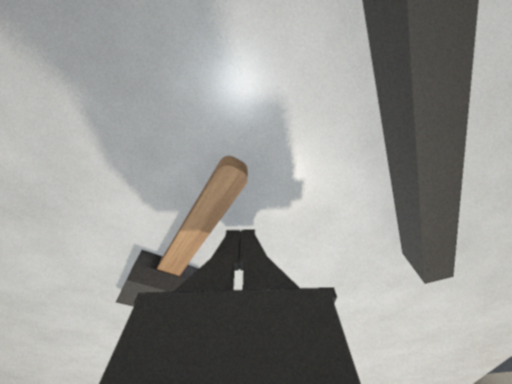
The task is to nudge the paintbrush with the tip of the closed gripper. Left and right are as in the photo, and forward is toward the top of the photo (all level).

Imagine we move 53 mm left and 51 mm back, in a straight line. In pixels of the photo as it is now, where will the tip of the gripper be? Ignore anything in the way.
[182, 275]

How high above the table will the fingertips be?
7 mm

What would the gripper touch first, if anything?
The paintbrush
